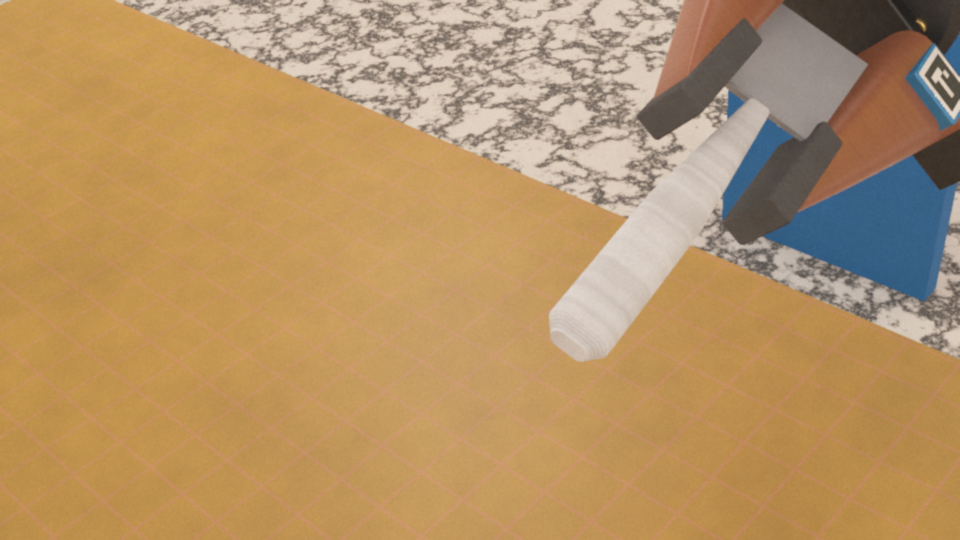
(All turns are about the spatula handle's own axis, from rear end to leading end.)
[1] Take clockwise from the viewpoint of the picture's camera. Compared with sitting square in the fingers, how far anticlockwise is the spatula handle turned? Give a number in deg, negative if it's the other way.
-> 19

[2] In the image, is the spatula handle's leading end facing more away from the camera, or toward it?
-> Toward

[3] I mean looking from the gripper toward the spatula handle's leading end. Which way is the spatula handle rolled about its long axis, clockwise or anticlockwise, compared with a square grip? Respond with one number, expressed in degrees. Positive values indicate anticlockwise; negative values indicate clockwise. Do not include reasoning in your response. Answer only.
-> -19

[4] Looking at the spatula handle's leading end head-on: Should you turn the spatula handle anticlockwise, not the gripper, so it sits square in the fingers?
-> No
